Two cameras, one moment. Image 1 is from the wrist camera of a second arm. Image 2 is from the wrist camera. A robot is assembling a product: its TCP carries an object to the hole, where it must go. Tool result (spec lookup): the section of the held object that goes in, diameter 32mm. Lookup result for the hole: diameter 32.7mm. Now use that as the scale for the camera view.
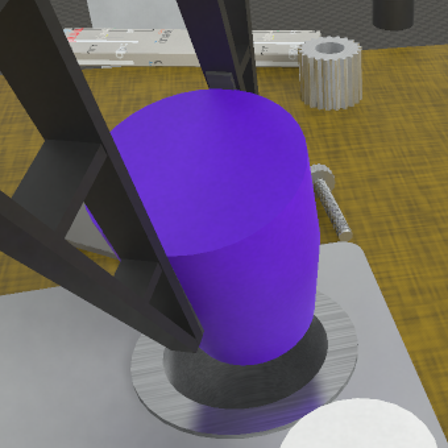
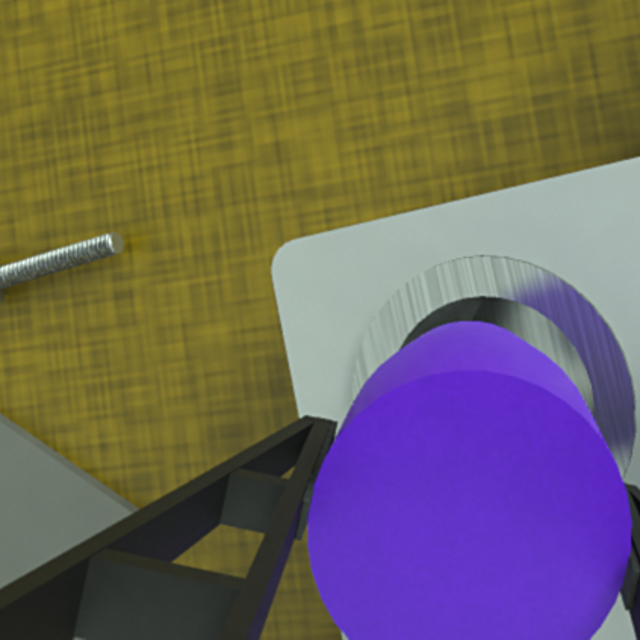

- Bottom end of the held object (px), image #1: (252, 309)
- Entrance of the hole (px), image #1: (246, 347)
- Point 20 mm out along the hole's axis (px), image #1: (236, 269)
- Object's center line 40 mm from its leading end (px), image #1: (198, 171)
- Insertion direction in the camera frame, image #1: [-0.03, 0.81, 0.59]
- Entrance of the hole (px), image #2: (488, 405)
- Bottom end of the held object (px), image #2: (468, 405)
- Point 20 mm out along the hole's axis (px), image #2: (446, 437)
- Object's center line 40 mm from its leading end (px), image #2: (469, 526)
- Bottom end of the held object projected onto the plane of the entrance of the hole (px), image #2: (488, 390)
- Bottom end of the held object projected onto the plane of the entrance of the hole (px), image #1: (257, 347)

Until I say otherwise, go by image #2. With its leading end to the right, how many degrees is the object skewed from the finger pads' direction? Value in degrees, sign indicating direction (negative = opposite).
0.0

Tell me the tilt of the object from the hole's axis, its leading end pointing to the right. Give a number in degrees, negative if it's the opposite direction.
-17.0

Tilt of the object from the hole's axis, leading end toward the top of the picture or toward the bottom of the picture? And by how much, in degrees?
Up, 5.3°

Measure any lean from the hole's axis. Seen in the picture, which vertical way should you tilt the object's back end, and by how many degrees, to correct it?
Up, 5.3°

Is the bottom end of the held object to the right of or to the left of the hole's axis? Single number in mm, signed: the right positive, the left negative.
0.1

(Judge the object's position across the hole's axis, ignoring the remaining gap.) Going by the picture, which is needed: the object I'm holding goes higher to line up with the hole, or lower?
lower

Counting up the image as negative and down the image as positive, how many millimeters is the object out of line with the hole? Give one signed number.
-2.1 mm
